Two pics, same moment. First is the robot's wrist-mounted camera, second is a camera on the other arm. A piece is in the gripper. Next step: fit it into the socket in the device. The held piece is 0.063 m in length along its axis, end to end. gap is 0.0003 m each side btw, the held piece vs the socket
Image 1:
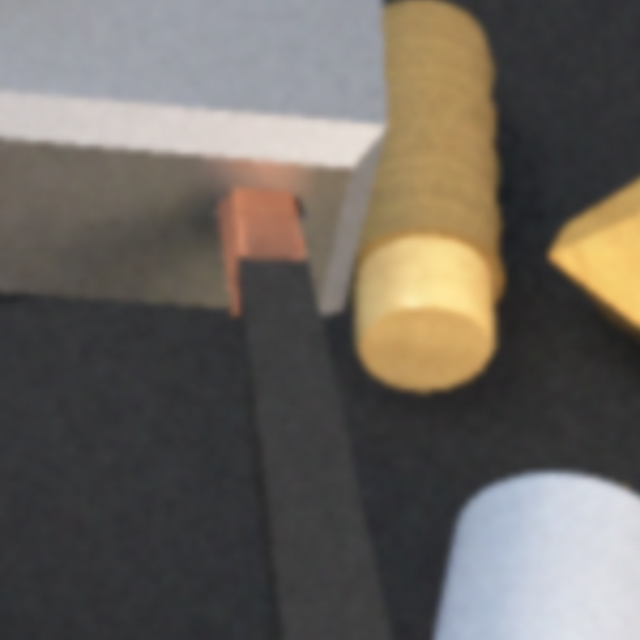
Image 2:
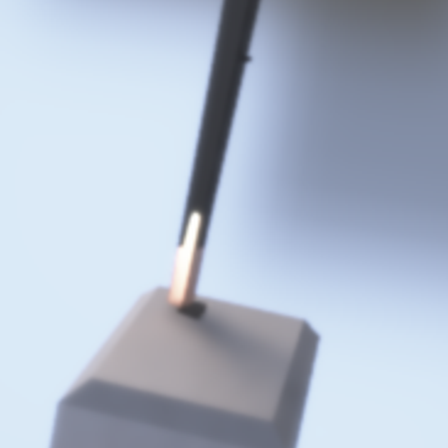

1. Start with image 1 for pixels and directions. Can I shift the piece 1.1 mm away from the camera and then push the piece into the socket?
Not yet. Tilt the piece's tail end 7 degrees left, pivoting on its leading end. Roll it 6 degrees counterclockwise, as seen from its tail end. Then make that move, and slide it straight in.
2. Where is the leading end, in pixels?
[259, 197]
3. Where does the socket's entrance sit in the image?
[261, 205]
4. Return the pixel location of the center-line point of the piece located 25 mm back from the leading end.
[323, 593]
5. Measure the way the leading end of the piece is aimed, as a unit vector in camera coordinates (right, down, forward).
[-0.19, -0.79, 0.59]
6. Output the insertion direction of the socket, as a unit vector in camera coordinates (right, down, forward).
[-0.07, -0.79, 0.61]
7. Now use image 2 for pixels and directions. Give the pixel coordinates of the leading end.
[180, 302]
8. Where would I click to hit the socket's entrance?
[192, 308]
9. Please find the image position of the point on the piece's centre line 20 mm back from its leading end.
[228, 69]
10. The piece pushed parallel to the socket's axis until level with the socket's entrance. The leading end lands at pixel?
[179, 306]
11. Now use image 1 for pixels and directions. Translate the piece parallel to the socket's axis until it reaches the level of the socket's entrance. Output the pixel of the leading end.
[259, 192]
